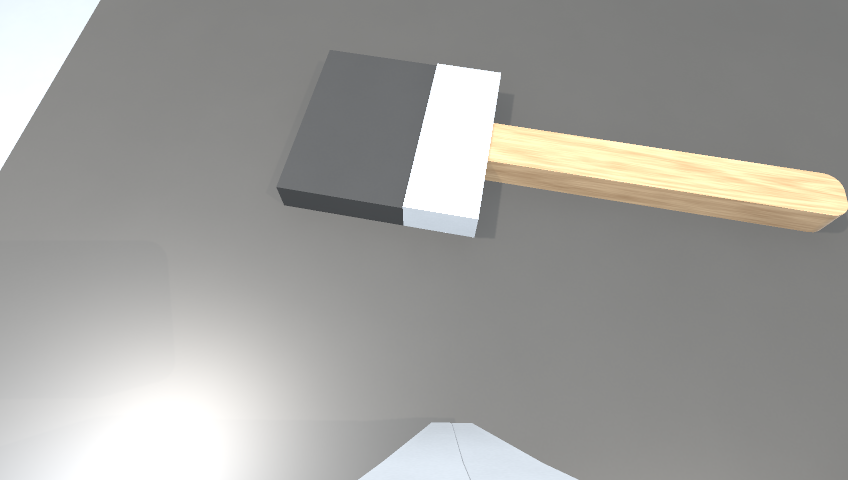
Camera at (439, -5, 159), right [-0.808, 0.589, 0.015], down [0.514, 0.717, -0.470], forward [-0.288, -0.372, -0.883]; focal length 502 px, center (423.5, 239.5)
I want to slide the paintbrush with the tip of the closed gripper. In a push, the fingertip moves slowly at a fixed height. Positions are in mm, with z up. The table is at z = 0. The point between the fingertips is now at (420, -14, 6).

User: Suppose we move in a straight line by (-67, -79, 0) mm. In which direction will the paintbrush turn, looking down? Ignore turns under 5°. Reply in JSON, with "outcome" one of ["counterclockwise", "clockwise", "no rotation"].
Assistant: {"outcome": "clockwise"}
